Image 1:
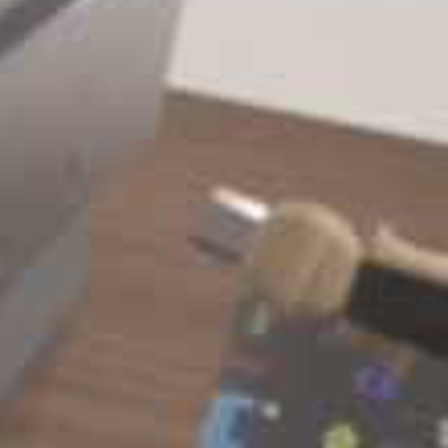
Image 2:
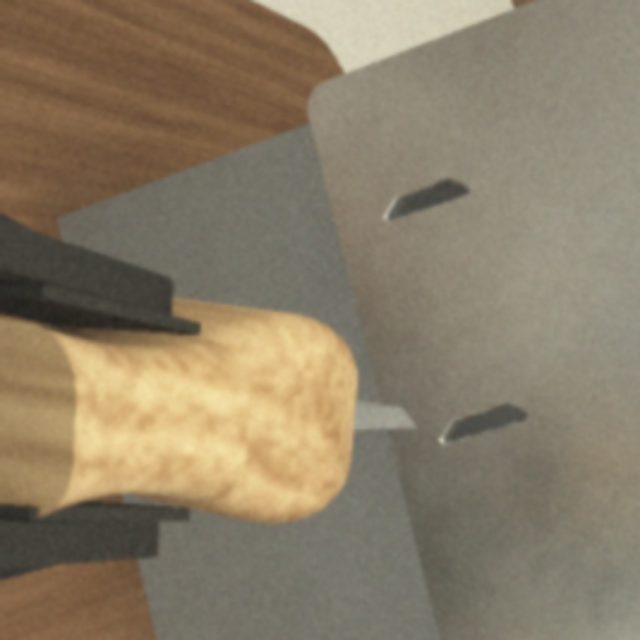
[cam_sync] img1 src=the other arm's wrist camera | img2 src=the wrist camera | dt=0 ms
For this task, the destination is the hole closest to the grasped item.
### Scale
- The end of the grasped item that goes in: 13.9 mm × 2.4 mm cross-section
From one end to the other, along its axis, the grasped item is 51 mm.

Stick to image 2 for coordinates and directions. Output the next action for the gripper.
Swing the grasped item's back end 7° toward the top of the picture and 7° to the near side, pivoting on its leading end. Turn it 25° counterclockwise, as seen from its back end. Move the grasped item 1.6 mm toward the top of the picture. Then guide it straight in.
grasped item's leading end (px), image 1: (203, 215)
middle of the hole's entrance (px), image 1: (70, 173)
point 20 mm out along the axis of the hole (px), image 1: (155, 200)
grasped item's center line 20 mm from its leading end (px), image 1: (290, 255)
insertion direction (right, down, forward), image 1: [-0.89, -0.30, 0.33]
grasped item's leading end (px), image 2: (373, 411)
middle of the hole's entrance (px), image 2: (482, 421)
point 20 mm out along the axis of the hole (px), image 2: (417, 408)
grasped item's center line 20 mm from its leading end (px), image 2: (249, 410)
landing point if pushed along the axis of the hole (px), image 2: (481, 431)
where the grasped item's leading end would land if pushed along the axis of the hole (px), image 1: (72, 173)
